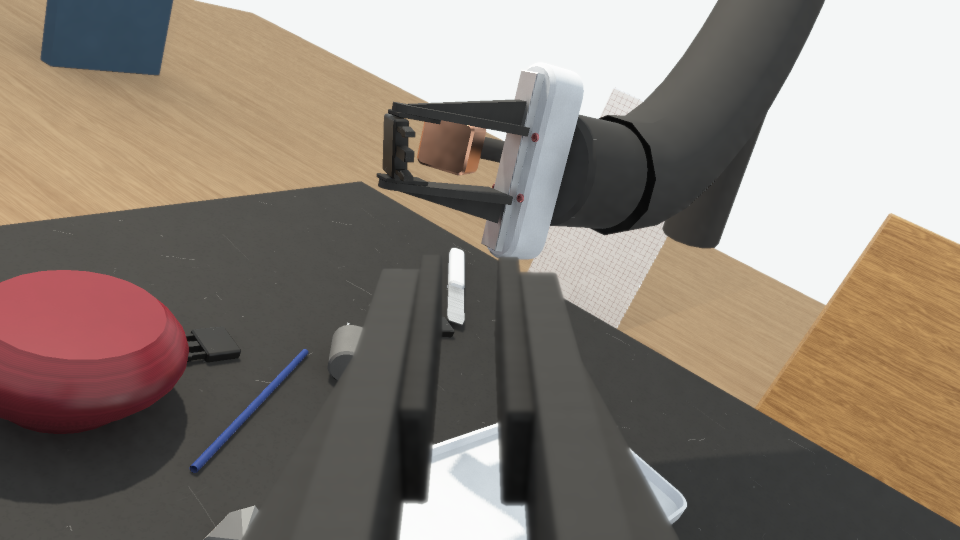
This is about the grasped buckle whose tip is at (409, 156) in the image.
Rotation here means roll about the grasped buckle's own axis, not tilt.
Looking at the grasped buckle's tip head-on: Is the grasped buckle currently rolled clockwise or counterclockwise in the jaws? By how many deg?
Counterclockwise, 9°
